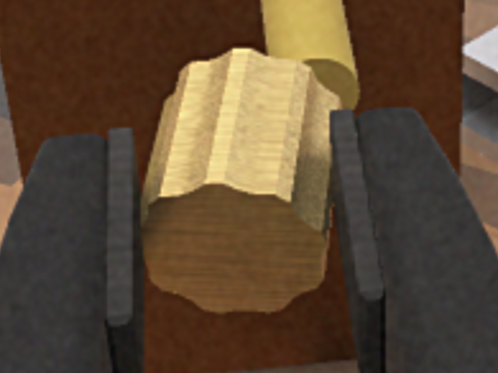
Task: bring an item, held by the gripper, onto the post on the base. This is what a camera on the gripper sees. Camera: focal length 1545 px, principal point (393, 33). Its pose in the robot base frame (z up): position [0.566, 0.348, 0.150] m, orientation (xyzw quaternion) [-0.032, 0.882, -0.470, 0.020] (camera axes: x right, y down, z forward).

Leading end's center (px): (255, 114)
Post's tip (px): (316, 94)
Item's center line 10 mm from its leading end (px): (240, 193)
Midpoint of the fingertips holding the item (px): (234, 161)
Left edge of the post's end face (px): (272, 99)
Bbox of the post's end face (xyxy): [272, 58, 359, 129]
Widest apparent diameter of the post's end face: 87 px
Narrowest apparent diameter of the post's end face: 70 px
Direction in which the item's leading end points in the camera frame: [0.06, -0.65, 0.76]
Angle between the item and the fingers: 12.1°
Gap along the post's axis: 2.8 mm
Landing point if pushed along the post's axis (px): (253, 96)

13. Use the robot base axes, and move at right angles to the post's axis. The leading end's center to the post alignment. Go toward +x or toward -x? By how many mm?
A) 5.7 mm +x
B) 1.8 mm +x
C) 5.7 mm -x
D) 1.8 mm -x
C

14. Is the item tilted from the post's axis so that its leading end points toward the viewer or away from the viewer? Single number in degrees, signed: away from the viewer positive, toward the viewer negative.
-6.4

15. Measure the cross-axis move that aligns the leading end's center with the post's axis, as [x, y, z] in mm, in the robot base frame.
[-5.7, -1.2, -0.4]

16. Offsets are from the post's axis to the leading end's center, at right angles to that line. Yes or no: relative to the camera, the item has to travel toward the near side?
No

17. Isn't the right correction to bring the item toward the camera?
No

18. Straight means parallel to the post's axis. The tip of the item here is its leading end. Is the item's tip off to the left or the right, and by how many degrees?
The right, 11.5°

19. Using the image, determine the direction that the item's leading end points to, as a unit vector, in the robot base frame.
[0.01, -0.99, 0.12]
